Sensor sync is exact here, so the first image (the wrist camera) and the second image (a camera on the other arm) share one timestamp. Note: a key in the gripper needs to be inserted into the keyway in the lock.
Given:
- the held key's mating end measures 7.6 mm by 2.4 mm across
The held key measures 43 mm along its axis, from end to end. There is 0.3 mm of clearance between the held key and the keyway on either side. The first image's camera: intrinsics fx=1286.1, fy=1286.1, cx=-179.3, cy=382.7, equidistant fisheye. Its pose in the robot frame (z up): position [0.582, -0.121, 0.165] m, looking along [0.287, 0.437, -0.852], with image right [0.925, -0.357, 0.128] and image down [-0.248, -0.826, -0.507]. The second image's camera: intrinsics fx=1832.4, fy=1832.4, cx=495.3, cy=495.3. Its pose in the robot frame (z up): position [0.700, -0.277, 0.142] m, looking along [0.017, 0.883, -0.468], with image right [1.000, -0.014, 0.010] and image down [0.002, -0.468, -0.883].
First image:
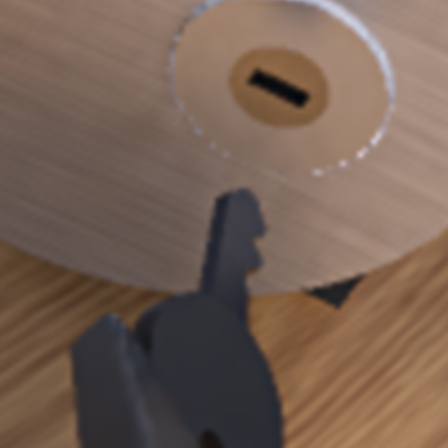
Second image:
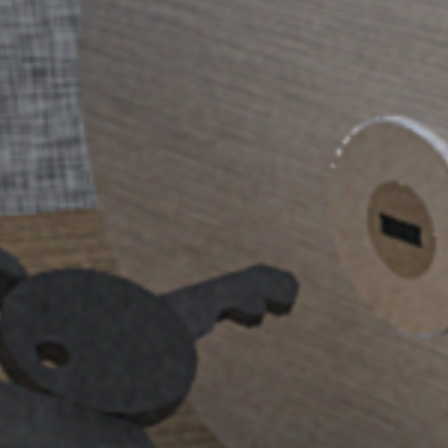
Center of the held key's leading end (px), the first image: (244, 197)
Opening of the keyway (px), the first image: (279, 88)
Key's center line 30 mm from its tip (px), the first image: (211, 387)
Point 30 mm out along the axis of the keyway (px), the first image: (234, 247)
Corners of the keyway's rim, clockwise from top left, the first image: (255, 66), (311, 93), (302, 108), (246, 82)
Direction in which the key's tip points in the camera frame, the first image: [0.33, -0.77, 0.55]
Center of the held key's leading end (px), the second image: (292, 284)
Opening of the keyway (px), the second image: (401, 230)
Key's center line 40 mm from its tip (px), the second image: (39, 367)
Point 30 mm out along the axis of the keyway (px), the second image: (224, 287)
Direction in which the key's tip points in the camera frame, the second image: [0.64, -0.32, 0.70]
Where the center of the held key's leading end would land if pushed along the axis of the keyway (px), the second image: (401, 248)
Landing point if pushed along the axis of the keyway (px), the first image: (271, 100)

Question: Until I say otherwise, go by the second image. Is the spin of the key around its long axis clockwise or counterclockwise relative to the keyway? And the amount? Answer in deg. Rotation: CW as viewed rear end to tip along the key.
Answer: Clockwise, 29.2 deg

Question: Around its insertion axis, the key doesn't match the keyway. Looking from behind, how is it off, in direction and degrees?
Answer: Clockwise by 29.2°

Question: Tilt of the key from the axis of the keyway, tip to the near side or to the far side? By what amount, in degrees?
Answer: Far side, 5.1 deg

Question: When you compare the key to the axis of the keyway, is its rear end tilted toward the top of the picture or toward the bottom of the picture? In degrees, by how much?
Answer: Up, 0.2 deg

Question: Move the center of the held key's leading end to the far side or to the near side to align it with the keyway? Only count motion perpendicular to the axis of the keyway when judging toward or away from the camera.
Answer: Near side

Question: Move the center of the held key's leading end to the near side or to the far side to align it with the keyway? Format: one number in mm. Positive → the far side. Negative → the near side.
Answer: -1.2

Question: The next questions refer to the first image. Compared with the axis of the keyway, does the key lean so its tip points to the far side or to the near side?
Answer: Far side
